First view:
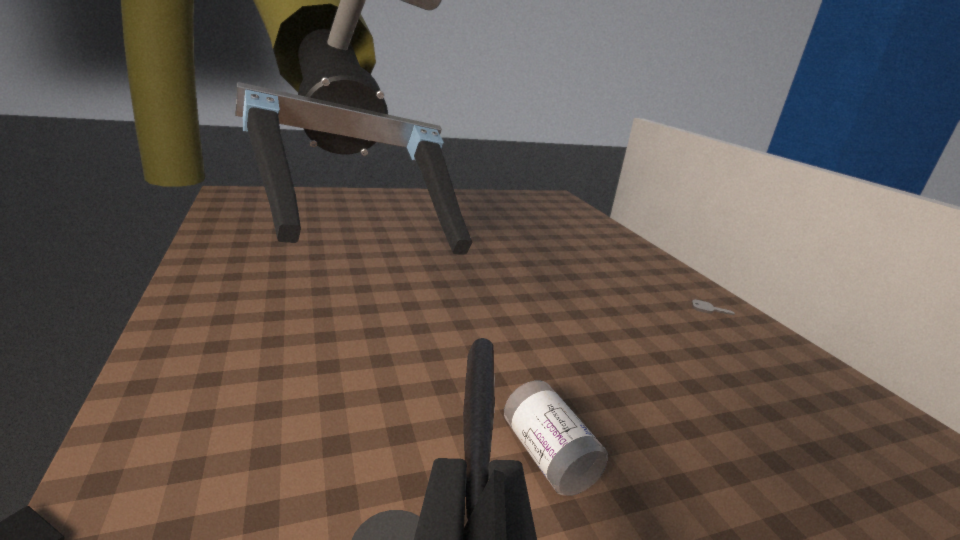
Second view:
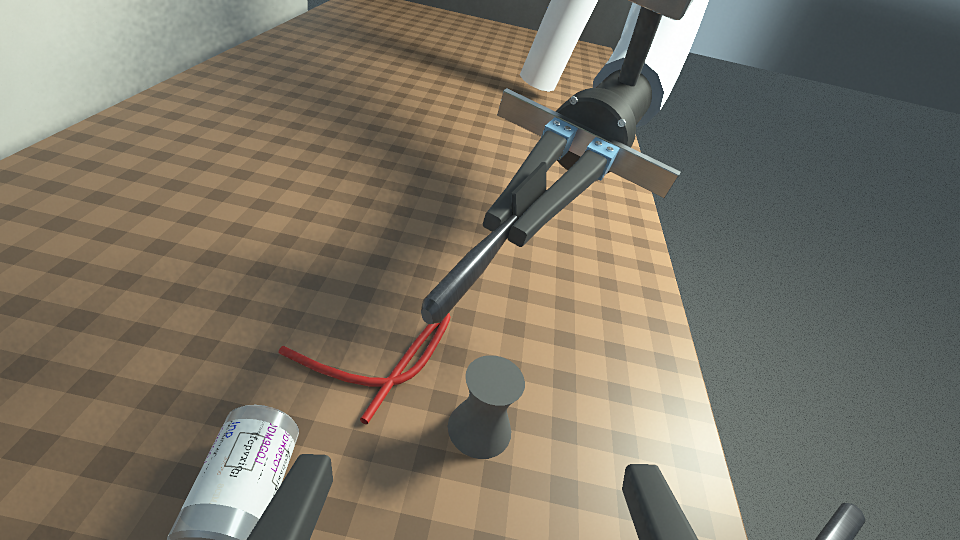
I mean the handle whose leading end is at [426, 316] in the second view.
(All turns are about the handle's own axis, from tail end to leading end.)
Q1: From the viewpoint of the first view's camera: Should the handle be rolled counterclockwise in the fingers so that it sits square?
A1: yes
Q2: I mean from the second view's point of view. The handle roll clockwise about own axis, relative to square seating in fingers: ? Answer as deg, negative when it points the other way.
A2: -20
